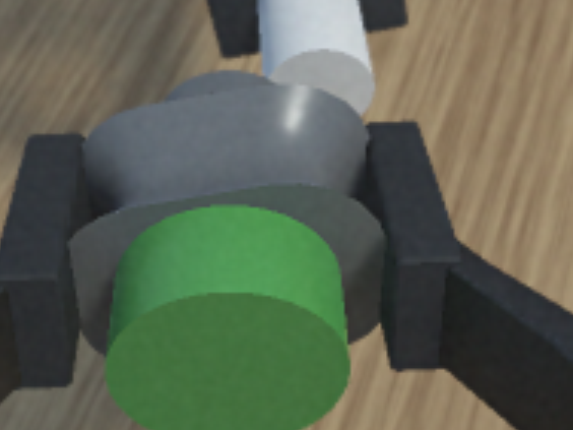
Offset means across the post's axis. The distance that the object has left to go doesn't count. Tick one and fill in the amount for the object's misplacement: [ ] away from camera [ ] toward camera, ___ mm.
Toward camera, 1 mm
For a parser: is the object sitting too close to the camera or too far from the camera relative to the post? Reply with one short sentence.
It is too close to the camera.
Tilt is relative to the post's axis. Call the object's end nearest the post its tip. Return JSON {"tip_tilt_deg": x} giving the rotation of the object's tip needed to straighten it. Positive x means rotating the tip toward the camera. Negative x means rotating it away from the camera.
{"tip_tilt_deg": 3}
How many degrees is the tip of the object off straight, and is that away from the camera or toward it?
3°, away from the camera
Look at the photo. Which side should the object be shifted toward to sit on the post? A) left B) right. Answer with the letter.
B
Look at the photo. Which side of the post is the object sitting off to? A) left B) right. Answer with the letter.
A
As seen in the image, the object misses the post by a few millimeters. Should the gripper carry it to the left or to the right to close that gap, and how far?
To the right, 16 mm
